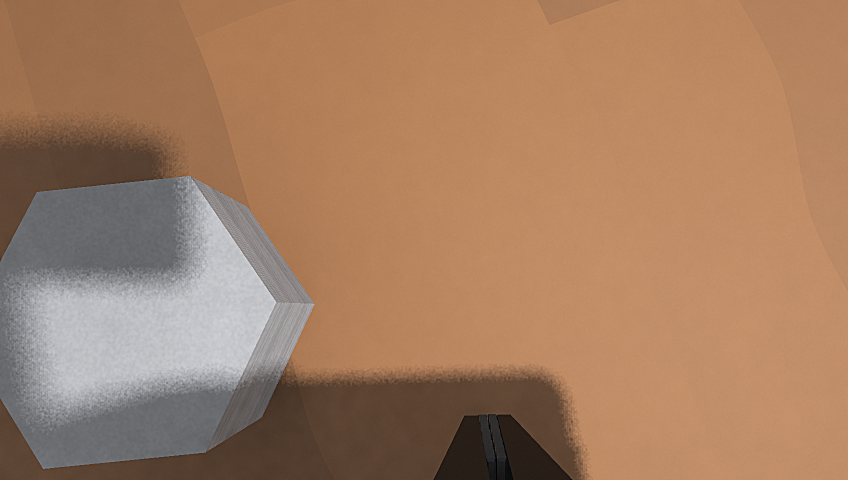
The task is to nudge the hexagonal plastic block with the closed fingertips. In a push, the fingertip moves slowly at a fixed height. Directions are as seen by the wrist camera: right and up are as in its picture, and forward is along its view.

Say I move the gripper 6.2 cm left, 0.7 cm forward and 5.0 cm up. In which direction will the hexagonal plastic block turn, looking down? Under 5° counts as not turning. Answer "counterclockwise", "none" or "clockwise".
counterclockwise
